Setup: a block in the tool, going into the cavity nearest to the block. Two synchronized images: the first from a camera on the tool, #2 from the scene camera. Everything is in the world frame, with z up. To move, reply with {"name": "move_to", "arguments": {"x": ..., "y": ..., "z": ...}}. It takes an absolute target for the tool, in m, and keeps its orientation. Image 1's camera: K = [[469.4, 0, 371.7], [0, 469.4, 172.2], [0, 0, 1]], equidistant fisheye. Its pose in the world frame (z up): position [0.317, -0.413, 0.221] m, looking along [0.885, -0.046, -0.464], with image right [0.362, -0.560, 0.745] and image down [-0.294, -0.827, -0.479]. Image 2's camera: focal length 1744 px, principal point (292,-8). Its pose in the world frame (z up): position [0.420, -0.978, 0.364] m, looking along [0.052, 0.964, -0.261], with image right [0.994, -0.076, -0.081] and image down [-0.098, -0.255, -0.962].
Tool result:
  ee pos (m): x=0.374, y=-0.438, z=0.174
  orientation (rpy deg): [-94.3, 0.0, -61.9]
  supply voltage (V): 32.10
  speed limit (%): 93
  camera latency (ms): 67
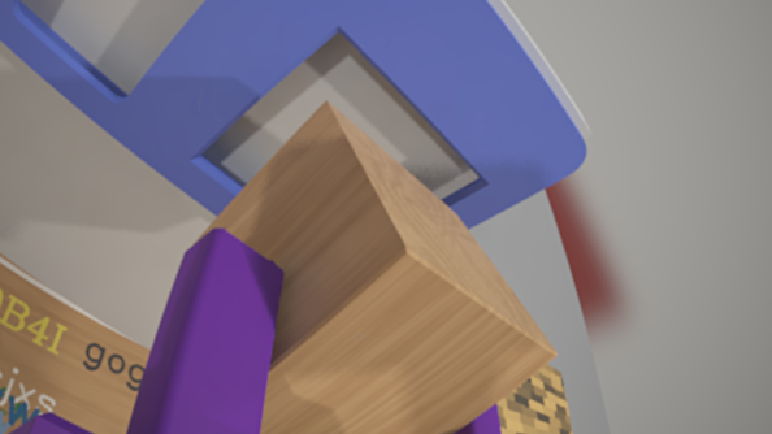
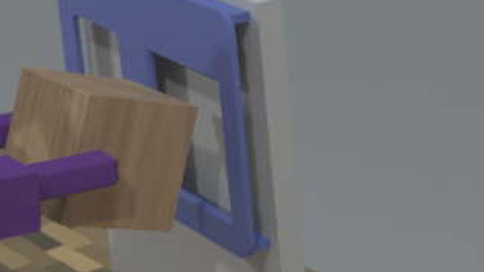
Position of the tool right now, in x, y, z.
x=0.374, y=-0.438, z=0.174

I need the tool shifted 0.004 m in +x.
{"name": "move_to", "arguments": {"x": 0.378, "y": -0.438, "z": 0.174}}
